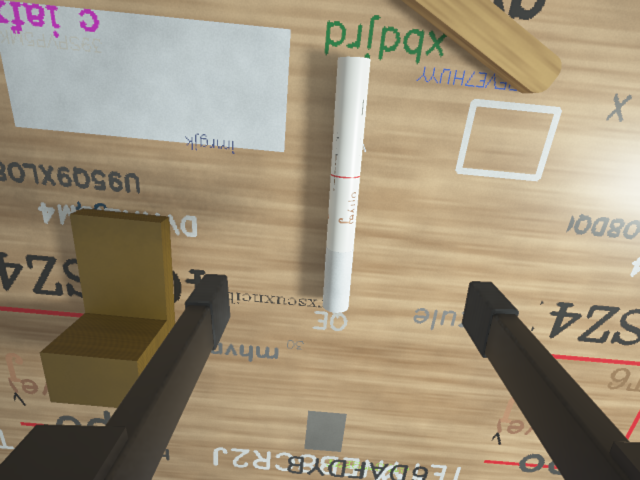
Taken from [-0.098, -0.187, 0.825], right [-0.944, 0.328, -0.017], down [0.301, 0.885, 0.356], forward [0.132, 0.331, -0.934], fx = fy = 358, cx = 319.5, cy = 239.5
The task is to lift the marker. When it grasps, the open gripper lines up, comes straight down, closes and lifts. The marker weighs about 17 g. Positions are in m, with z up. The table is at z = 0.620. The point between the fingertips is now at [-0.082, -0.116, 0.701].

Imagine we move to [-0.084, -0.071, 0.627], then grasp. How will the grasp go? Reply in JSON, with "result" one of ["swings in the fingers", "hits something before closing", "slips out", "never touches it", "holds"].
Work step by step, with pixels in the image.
Open fingertips: [290, 295] and [438, 299]
Their height above the table: 0.007 m
Way in: clear.
The fingers overlap it by 0.010 m from their tips.
Width at the pads: 0.017 m
Once gripped, the pads press on it head-on.
Weight: about 17 g
Center of mass: [343, 198], 0.064 m horizontally from the middle of where it's gripped
The pads can hold that.
Answer: {"result": "holds"}
